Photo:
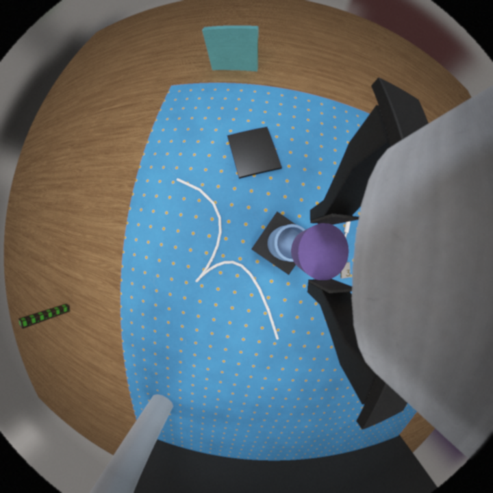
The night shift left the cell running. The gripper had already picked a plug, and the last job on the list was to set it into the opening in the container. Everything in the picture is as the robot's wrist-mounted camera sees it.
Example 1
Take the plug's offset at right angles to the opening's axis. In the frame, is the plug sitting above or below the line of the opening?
Below
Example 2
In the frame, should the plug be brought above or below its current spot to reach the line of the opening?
Above
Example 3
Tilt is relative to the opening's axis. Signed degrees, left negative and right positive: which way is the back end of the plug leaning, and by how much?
+4°
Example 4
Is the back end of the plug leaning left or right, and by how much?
Right, 4°
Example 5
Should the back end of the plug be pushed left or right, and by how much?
Left, 4°
